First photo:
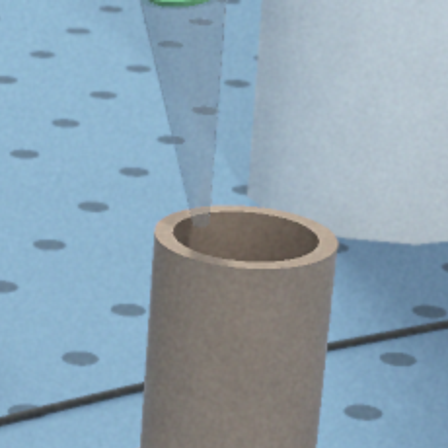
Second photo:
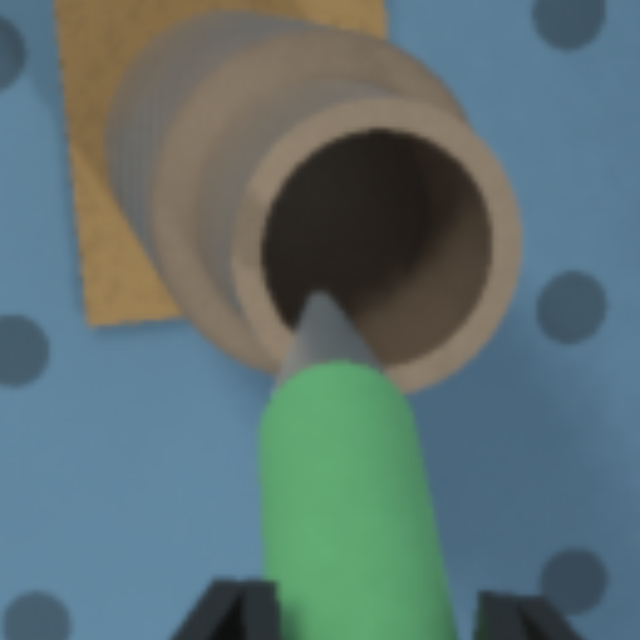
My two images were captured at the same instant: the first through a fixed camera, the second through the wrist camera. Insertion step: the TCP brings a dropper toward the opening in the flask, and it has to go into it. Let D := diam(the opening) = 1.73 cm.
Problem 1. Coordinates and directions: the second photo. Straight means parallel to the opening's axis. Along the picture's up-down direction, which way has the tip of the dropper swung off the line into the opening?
Upward
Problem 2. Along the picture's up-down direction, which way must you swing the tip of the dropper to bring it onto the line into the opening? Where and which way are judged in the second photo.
Downward
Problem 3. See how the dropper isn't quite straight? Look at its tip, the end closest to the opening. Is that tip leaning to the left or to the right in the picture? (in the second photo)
Right
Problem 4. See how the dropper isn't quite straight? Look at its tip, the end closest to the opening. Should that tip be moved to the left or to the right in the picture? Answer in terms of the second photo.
Left
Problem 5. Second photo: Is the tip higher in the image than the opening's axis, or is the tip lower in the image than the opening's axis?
Lower
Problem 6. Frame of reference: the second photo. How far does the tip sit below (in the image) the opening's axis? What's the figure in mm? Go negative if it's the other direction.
+3.6
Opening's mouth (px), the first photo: (245, 236)
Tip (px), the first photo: (201, 223)
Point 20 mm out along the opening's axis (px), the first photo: (260, 70)
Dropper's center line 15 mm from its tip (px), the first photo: (191, 104)
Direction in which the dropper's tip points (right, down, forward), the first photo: [0.11, 0.84, 0.54]
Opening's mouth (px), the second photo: (377, 250)
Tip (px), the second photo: (320, 304)
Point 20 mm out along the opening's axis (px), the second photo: (422, 283)
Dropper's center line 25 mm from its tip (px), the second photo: (334, 417)
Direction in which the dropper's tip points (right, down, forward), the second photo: [0.02, -0.51, 0.86]
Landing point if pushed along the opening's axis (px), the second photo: (317, 301)
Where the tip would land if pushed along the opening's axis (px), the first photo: (199, 238)
